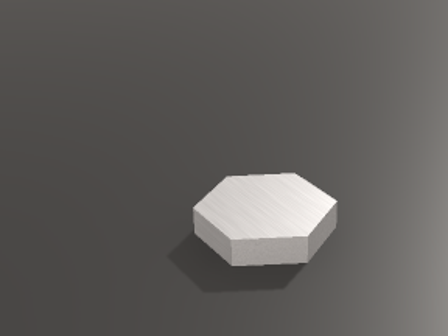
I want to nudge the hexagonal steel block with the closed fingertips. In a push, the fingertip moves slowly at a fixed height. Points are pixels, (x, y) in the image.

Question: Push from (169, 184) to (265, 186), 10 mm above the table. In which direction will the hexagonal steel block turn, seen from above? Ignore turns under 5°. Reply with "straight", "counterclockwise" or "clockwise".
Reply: clockwise
